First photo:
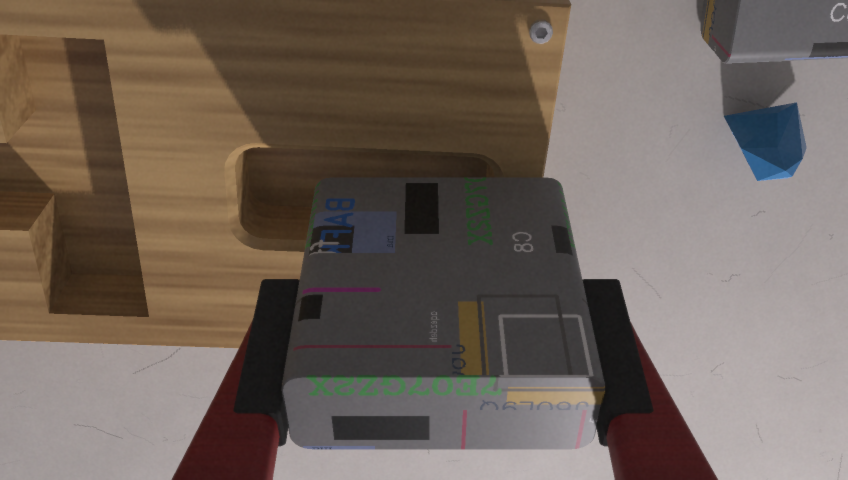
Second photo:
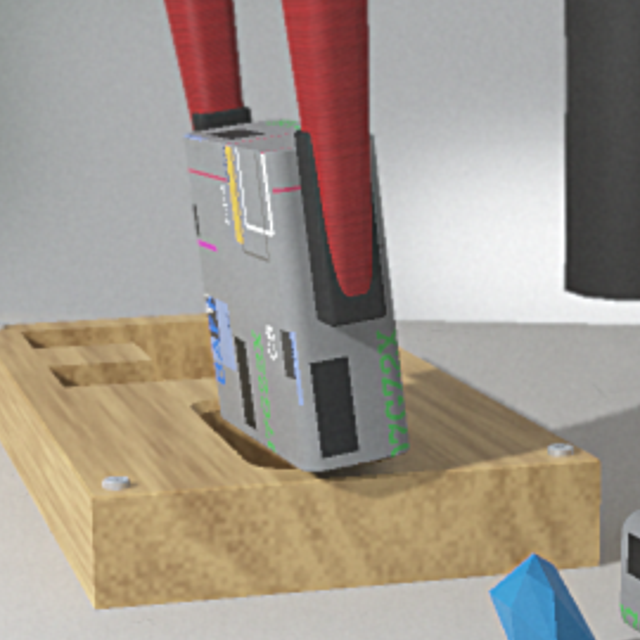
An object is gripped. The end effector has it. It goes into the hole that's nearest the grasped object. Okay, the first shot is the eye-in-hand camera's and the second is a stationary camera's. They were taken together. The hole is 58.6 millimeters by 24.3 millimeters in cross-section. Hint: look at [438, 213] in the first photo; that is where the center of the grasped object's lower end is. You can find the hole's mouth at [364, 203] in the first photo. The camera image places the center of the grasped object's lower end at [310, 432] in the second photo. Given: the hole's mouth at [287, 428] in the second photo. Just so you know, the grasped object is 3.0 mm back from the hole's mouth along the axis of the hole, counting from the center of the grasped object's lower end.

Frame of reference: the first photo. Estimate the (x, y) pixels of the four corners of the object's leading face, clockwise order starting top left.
[313, 176], [564, 176], [554, 247], [321, 247]

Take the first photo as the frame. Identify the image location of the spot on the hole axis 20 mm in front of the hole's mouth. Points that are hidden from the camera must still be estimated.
[360, 253]

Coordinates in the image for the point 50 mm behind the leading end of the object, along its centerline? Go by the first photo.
[442, 386]

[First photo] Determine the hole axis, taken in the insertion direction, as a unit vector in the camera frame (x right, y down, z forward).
[-0.02, -0.56, 0.83]

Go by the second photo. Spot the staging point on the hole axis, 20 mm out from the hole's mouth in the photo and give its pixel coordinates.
[286, 328]

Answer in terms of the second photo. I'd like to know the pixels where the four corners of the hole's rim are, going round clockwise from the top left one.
[194, 402], [306, 395], [393, 458], [264, 468]

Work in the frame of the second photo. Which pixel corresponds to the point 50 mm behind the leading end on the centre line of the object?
[277, 168]

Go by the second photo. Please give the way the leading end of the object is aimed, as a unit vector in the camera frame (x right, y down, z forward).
[0.14, 0.97, 0.21]

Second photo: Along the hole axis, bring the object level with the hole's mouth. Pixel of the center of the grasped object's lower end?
[310, 448]

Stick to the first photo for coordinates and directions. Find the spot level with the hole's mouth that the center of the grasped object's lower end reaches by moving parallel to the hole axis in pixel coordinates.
[438, 206]

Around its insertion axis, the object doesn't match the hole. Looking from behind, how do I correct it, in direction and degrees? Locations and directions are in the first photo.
Clockwise by 3°

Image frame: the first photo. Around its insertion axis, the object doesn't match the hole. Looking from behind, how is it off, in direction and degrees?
Counter-clockwise by 3°

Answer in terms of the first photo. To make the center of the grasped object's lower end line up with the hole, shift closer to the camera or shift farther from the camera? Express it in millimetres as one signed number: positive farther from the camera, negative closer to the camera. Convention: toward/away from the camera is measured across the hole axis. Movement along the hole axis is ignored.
-0.5

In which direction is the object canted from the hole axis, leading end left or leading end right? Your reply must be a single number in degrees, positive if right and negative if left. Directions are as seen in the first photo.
1

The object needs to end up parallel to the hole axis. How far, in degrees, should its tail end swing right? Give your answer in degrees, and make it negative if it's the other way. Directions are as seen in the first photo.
1

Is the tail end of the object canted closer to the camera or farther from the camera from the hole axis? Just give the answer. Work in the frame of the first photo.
Farther
